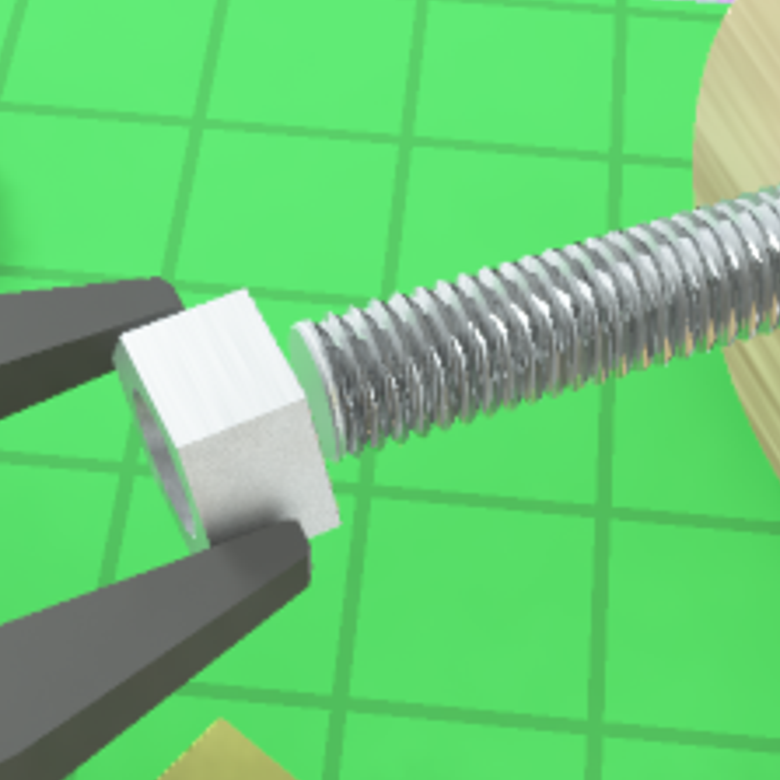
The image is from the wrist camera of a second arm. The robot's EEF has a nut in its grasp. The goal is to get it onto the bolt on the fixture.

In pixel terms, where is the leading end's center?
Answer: (283, 415)
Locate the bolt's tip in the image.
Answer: (311, 394)
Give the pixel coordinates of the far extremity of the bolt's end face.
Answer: (299, 398)
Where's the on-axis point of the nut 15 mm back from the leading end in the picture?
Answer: (195, 450)
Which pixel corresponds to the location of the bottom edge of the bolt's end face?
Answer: (331, 460)
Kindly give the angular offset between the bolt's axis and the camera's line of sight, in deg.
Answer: 79
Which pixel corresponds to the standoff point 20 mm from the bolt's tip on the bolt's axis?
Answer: (191, 430)
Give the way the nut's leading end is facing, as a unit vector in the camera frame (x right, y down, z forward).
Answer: [0.91, -0.38, 0.19]
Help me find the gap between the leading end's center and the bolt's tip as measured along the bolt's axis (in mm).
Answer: 5.4
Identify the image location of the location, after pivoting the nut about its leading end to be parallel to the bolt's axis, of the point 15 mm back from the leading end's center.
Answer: (192, 442)
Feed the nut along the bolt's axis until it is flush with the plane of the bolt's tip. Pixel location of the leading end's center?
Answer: (316, 405)
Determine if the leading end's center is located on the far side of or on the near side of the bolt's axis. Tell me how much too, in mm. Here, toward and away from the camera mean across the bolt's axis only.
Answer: Hard to tell from this view: somewhere between 6.0 mm to the near side and 6.0 mm to the far side. A closer look or another angle would help.
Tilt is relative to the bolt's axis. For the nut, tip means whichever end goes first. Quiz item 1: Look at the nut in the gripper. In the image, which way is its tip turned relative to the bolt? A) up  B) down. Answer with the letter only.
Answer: A
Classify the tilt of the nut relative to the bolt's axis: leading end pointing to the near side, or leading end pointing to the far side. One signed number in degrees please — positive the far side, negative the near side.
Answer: +1
